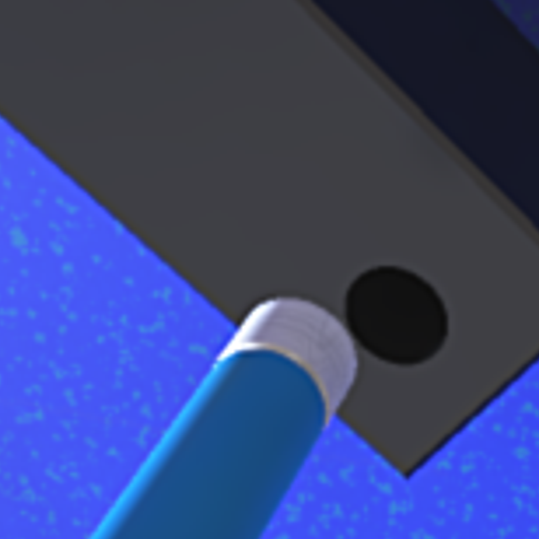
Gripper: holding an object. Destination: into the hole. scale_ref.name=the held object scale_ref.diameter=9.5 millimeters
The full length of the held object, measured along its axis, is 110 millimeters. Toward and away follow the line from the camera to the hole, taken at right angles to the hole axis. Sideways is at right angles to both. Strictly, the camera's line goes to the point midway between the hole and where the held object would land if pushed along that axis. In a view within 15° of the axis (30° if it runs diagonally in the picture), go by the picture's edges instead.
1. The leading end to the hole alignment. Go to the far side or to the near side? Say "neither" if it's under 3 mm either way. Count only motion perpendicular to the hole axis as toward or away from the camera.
Far side

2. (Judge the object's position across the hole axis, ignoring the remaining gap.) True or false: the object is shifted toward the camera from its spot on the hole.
True

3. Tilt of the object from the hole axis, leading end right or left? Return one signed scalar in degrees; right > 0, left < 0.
0.5
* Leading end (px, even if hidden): (303, 347)
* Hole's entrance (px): (396, 316)
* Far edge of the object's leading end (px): (284, 380)
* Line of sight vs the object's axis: 29.3°

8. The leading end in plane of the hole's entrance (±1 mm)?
No
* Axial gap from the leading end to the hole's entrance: 31 mm
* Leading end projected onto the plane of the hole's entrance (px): (383, 218)
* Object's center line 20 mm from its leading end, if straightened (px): (238, 451)
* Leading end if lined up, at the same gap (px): (320, 454)
